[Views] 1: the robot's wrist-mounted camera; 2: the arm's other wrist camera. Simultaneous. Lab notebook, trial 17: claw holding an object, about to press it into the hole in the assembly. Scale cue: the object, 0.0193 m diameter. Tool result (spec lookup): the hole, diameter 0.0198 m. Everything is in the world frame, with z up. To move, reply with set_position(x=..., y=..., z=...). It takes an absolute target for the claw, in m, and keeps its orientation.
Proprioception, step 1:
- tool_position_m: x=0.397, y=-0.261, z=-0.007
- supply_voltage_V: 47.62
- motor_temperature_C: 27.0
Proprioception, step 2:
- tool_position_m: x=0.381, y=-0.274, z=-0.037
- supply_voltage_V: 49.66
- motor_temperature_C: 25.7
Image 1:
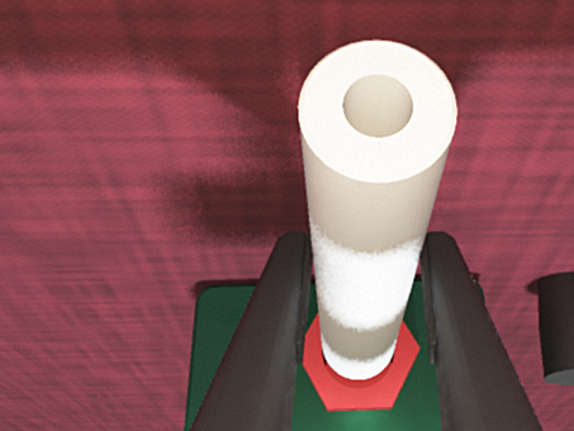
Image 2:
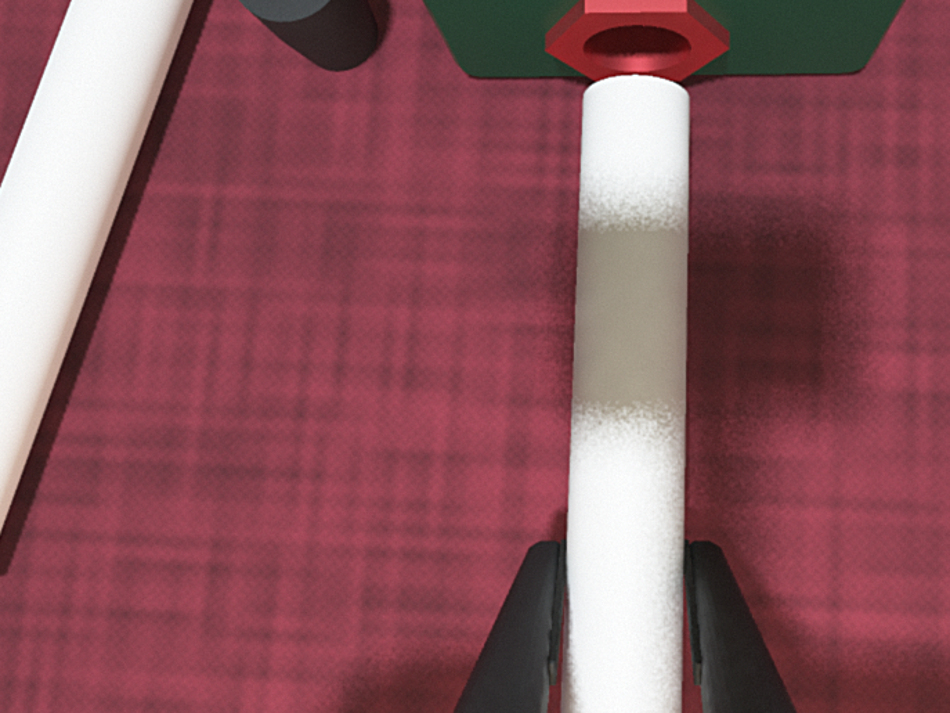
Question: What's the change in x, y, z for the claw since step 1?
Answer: x=-0.016, y=-0.013, z=-0.030
